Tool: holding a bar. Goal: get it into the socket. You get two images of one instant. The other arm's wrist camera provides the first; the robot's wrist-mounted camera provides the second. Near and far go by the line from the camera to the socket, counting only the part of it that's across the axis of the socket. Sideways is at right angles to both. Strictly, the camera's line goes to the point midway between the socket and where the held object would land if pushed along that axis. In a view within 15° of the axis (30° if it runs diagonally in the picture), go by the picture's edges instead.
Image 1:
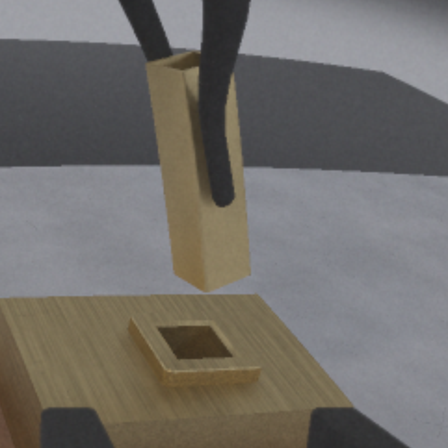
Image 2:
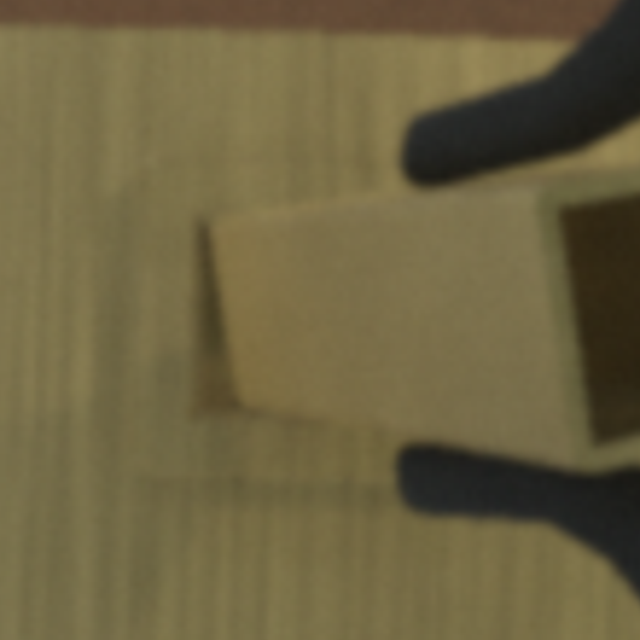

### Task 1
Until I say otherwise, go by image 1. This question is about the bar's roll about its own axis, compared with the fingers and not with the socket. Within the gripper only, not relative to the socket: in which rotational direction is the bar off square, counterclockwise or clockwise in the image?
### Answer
Counterclockwise

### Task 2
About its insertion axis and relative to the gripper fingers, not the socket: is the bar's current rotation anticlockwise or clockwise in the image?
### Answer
anticlockwise

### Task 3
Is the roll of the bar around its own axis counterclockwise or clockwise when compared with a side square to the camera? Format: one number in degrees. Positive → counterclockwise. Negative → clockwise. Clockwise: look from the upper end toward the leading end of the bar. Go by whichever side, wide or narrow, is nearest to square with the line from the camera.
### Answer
35

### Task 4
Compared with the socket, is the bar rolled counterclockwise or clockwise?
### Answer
counterclockwise

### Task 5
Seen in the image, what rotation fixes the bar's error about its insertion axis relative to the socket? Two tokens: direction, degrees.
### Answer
clockwise 12

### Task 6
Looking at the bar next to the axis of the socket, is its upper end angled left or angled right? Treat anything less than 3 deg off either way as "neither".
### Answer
left
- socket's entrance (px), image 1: (195, 338)
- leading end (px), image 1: (212, 273)
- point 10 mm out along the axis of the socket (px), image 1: (203, 306)
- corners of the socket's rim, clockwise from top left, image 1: (156, 323), (210, 322), (235, 354), (179, 357)
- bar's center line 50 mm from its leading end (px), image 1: (191, 85)
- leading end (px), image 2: (312, 298)
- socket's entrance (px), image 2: (294, 318)
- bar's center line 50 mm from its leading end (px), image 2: (622, 305)
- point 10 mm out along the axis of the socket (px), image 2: (302, 309)
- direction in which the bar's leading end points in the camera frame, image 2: [-0.19, -0.03, 0.98]
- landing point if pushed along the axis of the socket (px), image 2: (295, 317)
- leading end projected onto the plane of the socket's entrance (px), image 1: (195, 338)

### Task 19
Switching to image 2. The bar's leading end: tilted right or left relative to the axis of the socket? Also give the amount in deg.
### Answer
left, 16 deg

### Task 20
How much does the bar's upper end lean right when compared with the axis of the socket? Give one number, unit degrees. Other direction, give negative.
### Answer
16
